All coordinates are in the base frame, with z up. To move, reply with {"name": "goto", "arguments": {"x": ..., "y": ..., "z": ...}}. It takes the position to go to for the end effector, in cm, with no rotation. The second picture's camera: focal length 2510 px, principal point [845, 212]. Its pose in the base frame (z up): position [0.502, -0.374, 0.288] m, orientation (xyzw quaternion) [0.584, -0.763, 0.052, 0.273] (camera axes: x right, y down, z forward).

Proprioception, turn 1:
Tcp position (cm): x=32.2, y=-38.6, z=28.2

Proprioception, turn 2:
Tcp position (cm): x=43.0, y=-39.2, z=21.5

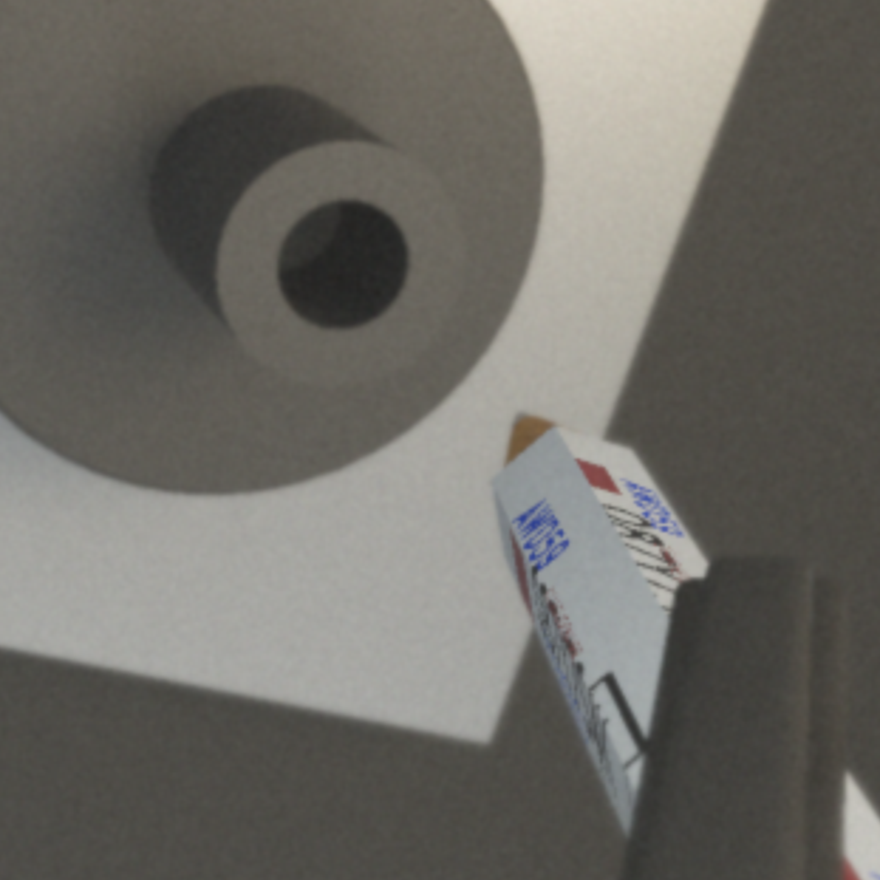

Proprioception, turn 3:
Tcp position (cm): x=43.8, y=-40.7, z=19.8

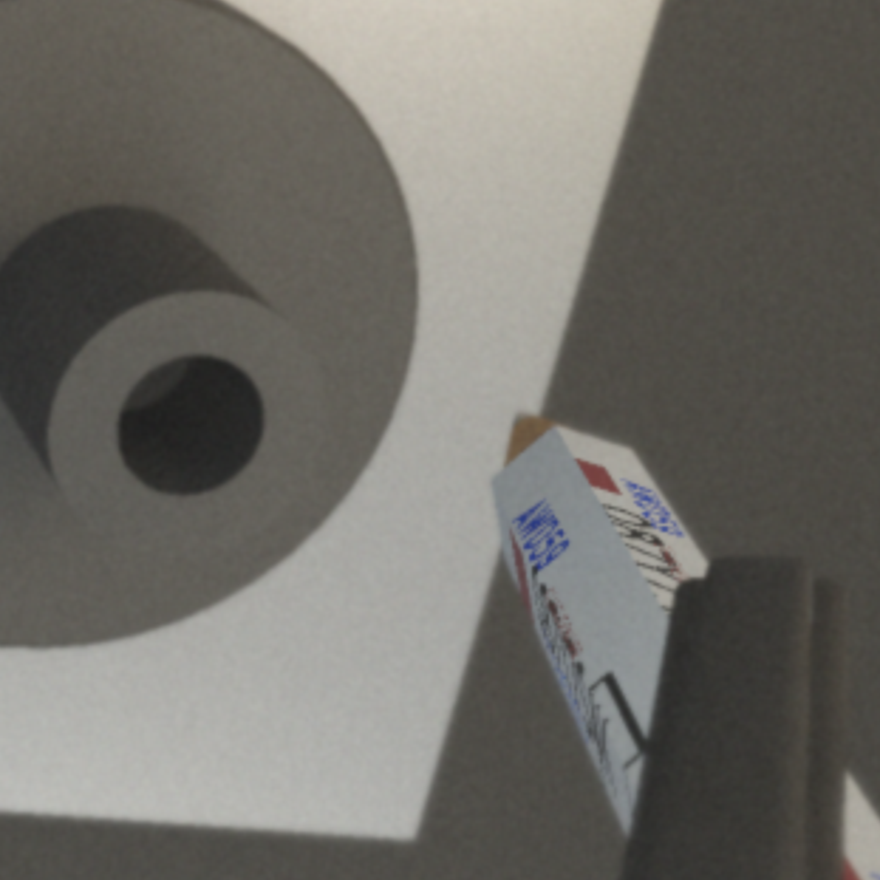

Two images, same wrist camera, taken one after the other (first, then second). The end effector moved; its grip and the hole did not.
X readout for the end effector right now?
43.8 cm

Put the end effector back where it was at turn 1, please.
{"name": "goto", "arguments": {"x": 32.2, "y": -38.6, "z": 28.2}}

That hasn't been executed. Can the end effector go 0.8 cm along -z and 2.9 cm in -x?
{"name": "goto", "arguments": {"x": 40.9, "y": -40.7, "z": 19.0}}
